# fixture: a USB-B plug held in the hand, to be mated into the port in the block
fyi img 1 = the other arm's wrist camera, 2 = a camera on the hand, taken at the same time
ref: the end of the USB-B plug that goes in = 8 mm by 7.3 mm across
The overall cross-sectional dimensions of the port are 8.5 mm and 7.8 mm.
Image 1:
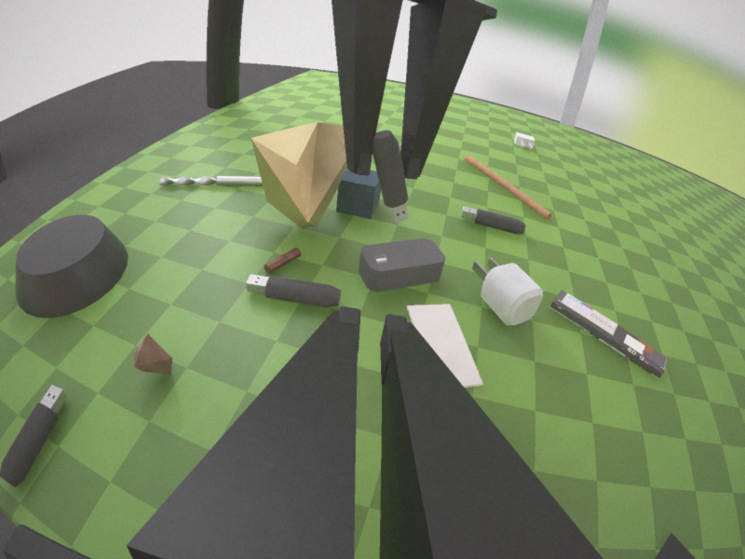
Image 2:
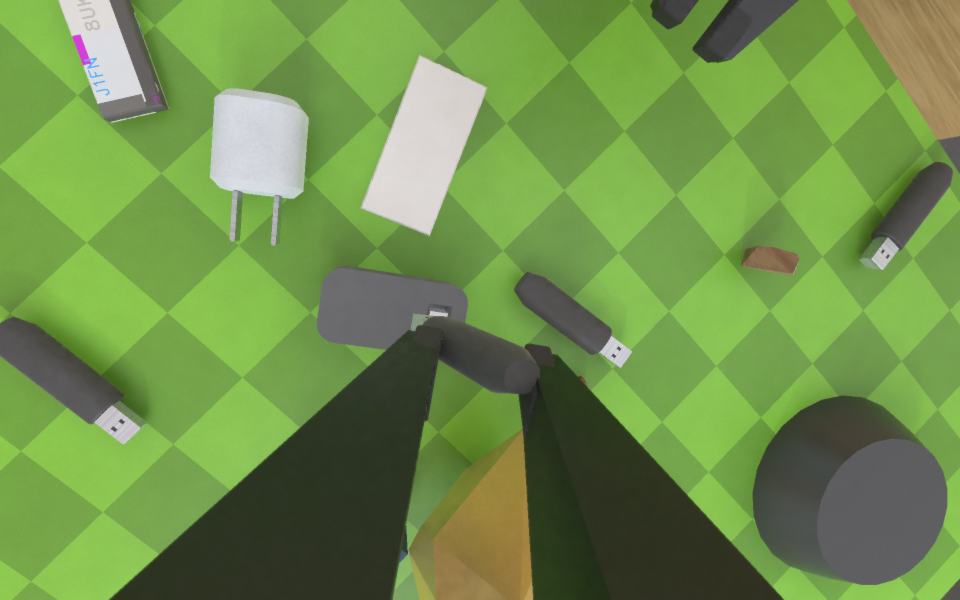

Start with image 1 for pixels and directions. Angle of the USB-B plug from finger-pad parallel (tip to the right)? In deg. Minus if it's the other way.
27
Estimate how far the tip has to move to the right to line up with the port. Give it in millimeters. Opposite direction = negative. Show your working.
Tip at [399, 217], port at [381, 258]
Gap along the axis ≈ 27.2 mm
Pushed straight in, it lands at [392, 256]
Its miss has a component of 10.6 px to the right
Scale that way ≈ 1.67 px/mm
Offset = 10.6 / 1.67 = 6.3 mm
=> -6.3
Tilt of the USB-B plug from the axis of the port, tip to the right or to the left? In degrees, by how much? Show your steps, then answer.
Tip at [399, 217]
50 mm back along its center line: [383, 140]
If it were straight, that would be at [414, 134]
The difference has a component of 29.1 px to the left
At about 2.02 px/mm, that's 29.1 / 2.02 = 14.4 mm
Its tail end leans asin(14.4 / 50) = 17° that way, so its tip points to the right
=> 17 degrees right
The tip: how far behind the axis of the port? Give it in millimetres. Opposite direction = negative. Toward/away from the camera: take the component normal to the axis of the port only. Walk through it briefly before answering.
Tip at [399, 217], port at [381, 258]
Gap along the axis ≈ 27.2 mm
Pushed straight in, it lands at [392, 256]
Its miss has a component of 3.7 px away from the viewer
Scale that way ≈ 0.98 px/mm
Offset = 3.7 / 0.98 = 3.8 mm
=> 3.8
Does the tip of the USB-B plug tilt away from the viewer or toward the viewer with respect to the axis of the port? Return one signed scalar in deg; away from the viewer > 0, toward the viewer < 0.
10
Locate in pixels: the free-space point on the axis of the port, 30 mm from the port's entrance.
[388, 215]
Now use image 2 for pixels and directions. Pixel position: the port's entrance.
[438, 315]
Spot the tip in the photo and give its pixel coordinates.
[423, 326]
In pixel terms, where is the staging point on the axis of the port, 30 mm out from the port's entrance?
[448, 330]
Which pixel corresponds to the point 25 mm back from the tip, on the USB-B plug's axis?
[461, 345]
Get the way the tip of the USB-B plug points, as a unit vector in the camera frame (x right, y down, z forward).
[-0.49, -0.15, 0.86]
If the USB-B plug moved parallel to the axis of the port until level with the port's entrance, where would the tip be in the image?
[418, 313]
